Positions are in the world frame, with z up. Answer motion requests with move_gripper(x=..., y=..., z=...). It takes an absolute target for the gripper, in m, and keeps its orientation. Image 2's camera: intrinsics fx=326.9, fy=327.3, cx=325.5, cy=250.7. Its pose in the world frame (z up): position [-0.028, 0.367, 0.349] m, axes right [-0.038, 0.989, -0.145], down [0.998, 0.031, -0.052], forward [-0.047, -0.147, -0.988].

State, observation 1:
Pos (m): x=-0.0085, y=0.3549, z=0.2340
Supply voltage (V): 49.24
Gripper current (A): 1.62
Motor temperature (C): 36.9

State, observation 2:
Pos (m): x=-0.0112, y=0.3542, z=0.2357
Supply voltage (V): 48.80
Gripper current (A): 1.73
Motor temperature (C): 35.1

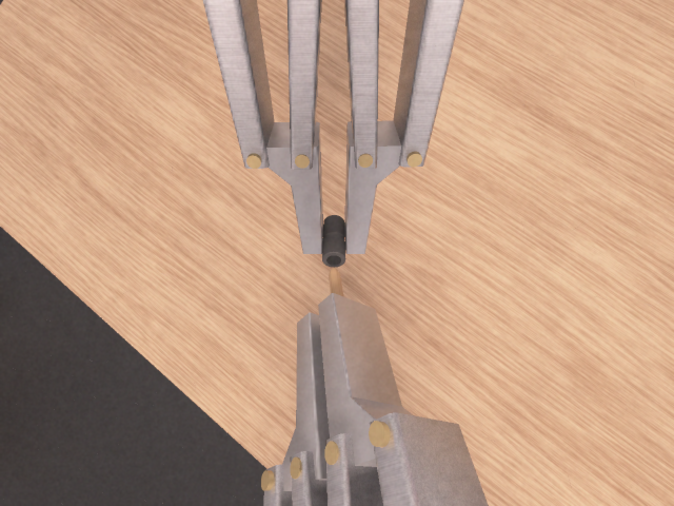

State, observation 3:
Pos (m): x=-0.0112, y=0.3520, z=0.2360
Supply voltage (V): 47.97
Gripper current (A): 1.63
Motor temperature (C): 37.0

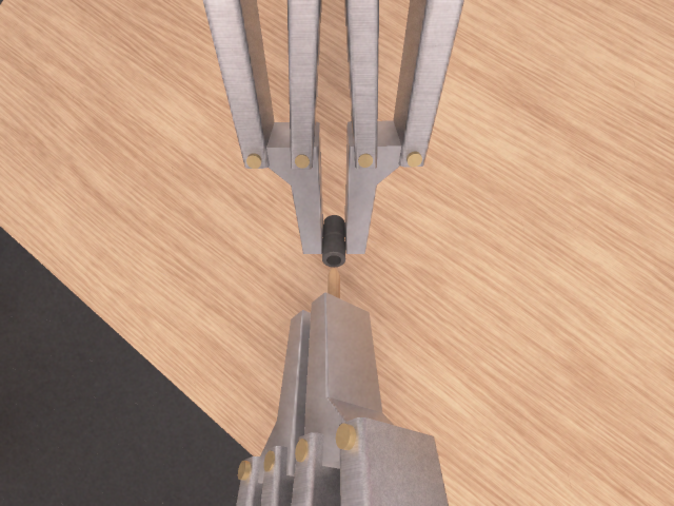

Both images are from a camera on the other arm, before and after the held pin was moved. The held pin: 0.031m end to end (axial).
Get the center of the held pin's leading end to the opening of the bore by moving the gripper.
move_gripper(x=-0.0151, y=0.3515, z=0.2327)
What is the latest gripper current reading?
1.63 A
